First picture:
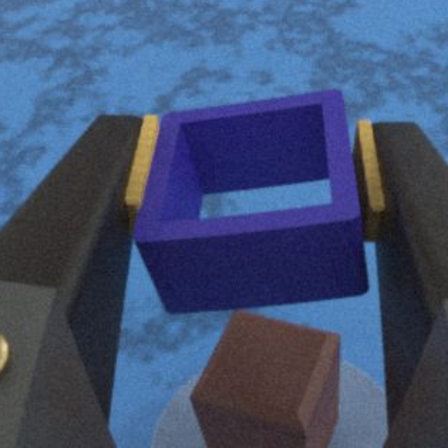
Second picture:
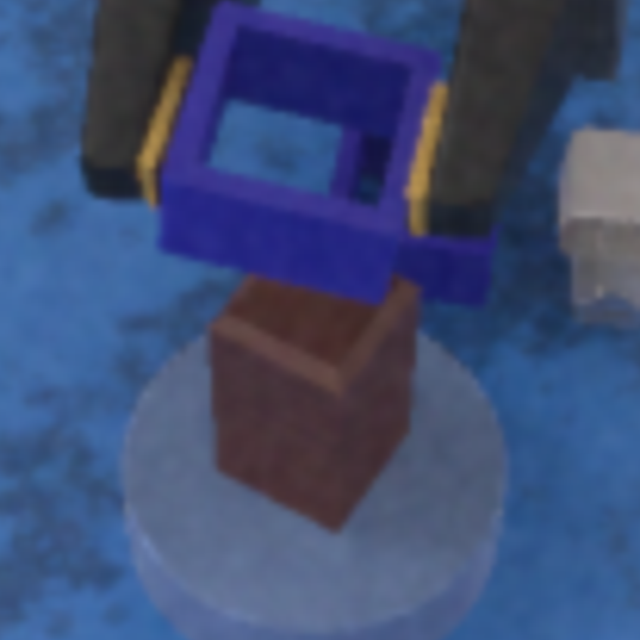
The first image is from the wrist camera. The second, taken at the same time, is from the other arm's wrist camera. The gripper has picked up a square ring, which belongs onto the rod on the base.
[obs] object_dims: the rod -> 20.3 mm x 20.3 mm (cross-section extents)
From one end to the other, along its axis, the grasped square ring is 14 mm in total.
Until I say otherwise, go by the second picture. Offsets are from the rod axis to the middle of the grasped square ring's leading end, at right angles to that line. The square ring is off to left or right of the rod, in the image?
Left
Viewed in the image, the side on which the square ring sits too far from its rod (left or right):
Left
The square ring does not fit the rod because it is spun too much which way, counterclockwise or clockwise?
counterclockwise
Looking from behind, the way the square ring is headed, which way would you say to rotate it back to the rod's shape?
Clockwise.
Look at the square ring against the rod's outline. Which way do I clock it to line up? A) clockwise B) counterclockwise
A
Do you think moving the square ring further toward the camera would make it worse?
Yes
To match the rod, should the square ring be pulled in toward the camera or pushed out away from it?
Pushed out
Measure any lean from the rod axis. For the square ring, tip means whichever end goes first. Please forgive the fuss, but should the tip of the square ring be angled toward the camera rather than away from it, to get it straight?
Yes
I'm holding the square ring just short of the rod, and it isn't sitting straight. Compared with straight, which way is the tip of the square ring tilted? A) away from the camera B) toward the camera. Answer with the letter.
A
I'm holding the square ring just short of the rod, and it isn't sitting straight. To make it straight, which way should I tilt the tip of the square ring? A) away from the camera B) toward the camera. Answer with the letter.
B
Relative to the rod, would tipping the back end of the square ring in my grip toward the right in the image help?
No
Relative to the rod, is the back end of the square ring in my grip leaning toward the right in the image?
Yes
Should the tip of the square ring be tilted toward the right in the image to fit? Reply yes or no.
yes
